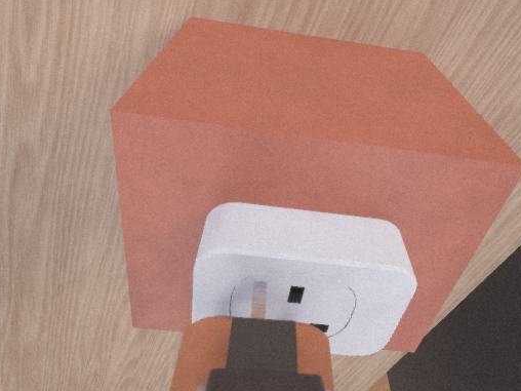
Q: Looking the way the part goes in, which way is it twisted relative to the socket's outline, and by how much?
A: Counterclockwise, 2°

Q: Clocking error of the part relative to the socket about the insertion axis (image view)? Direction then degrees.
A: CCW 2 deg

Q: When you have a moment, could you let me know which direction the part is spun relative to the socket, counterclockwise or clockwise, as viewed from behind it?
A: Counterclockwise

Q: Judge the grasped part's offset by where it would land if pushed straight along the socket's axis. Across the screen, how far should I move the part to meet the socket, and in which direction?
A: 11.5 mm to the right

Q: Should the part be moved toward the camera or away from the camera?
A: away from the camera

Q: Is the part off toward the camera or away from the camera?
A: toward the camera
